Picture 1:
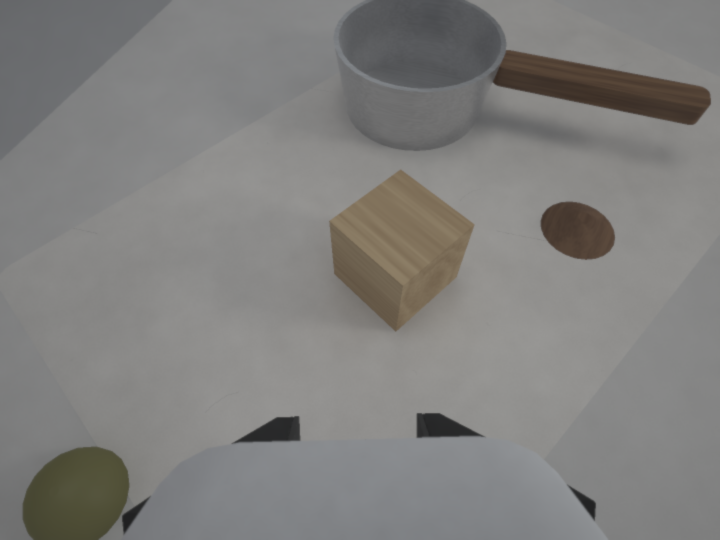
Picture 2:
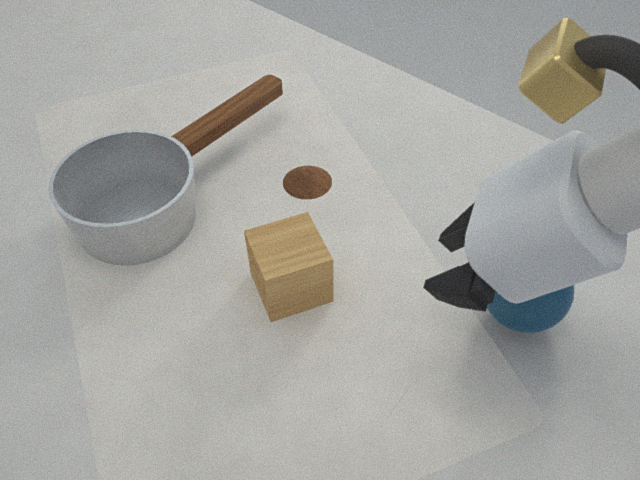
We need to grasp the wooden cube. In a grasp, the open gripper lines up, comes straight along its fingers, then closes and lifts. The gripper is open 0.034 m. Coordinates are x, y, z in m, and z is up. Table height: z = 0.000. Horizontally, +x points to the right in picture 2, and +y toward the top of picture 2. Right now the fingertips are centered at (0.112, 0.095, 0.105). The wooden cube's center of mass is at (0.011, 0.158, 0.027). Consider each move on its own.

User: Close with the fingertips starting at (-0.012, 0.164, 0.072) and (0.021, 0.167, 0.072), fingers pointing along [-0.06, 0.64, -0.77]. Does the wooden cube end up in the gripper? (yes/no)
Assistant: no

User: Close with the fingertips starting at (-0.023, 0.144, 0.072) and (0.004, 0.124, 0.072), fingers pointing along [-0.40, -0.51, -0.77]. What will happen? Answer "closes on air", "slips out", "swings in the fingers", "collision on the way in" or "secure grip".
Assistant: closes on air

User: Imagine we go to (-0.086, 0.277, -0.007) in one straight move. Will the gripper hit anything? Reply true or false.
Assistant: true

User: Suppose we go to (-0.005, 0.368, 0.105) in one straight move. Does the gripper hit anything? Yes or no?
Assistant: No

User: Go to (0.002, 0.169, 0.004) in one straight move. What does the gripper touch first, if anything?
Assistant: The wooden cube
